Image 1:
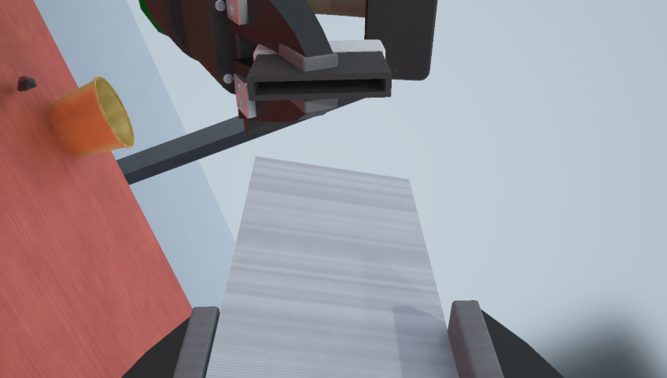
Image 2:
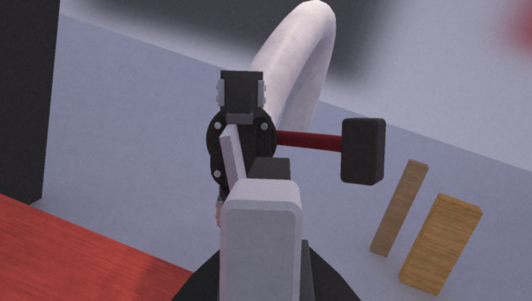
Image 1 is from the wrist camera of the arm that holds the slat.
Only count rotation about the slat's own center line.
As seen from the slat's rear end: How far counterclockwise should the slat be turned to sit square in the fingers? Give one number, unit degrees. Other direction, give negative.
12
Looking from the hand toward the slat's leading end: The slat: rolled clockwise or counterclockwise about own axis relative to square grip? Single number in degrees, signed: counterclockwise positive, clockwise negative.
-12
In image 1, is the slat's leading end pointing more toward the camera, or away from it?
Away
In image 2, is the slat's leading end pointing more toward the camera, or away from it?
Toward
